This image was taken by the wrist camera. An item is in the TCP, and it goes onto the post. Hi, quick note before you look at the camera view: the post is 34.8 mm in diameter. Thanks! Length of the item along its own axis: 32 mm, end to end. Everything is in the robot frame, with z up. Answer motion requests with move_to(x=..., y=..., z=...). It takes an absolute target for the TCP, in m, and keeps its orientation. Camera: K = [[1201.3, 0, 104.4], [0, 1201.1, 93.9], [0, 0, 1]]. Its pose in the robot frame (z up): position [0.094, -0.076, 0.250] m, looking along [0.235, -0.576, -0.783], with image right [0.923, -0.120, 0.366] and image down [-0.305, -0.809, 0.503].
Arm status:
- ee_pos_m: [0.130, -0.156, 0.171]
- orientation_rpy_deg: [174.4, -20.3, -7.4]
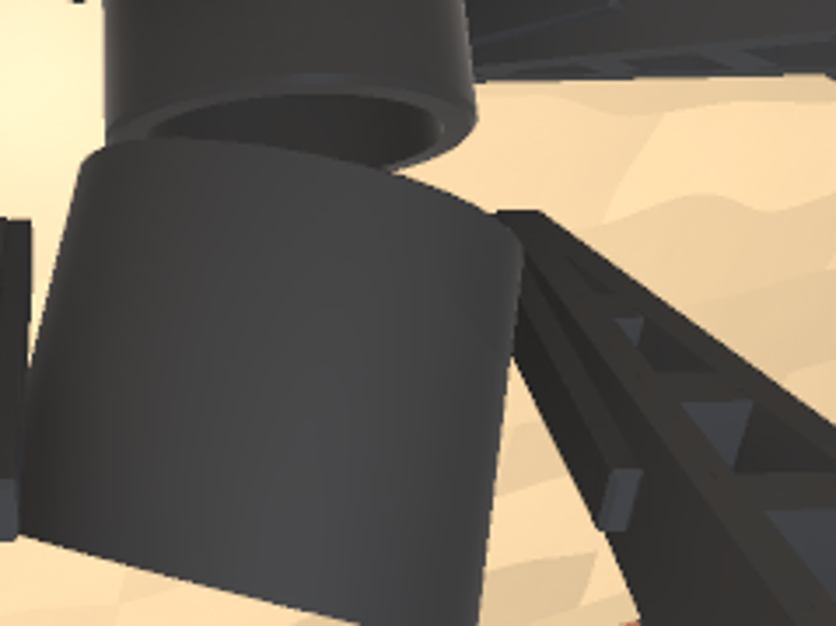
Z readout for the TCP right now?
0.171 m
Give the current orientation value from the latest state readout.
[174.4, -20.3, -7.4]
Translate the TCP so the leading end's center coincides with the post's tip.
move_to(x=0.133, y=-0.154, z=0.164)
